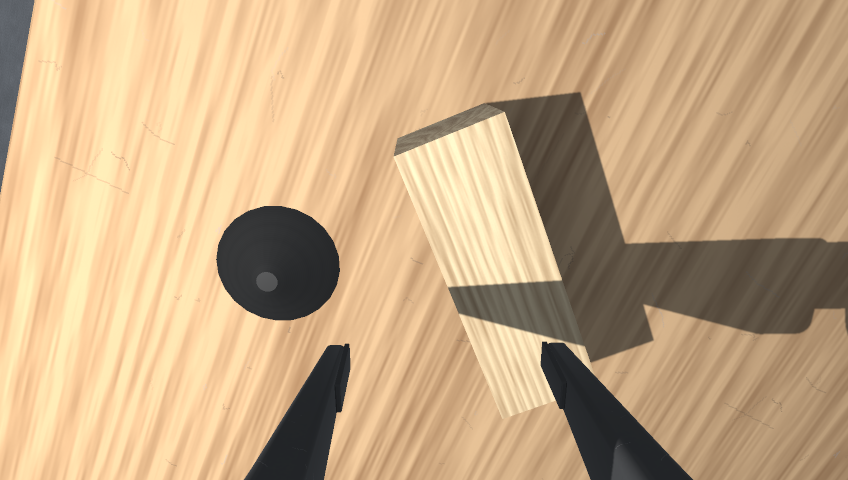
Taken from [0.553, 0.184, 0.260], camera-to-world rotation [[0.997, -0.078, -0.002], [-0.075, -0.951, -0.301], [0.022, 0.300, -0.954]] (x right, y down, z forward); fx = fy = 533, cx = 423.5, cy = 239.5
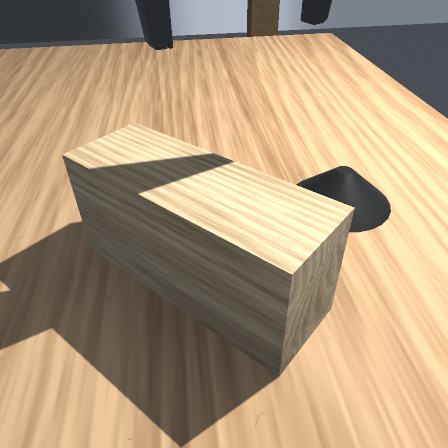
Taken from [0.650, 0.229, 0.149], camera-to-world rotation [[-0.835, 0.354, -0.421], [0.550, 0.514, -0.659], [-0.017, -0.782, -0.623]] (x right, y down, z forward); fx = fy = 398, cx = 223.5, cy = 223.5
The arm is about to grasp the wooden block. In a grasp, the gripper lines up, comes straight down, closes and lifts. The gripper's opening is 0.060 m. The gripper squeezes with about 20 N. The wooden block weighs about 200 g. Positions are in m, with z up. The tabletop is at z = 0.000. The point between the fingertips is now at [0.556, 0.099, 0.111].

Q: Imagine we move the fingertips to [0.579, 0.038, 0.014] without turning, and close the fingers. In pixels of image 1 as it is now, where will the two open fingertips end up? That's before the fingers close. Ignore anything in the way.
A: [427, 361] and [542, 359]

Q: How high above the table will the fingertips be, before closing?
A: 0.014 m

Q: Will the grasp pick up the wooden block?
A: No

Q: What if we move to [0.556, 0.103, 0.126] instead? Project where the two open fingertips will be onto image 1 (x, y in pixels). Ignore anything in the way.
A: [343, 369] and [552, 366]

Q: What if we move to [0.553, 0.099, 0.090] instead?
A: [346, 325] and [516, 323]

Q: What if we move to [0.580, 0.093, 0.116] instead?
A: [426, 374] and [618, 372]

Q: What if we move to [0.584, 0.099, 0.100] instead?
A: [437, 331] and [615, 329]
